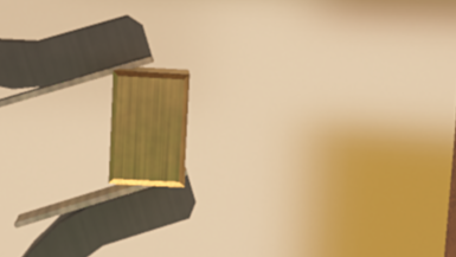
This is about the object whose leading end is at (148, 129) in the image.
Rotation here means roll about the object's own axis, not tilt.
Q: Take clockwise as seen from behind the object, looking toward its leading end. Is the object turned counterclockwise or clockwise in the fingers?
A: Counterclockwise
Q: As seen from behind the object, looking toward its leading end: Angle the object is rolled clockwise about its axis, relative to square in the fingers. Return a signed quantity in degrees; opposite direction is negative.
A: -19
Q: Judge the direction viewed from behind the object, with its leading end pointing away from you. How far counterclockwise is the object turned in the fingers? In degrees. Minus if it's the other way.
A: 19
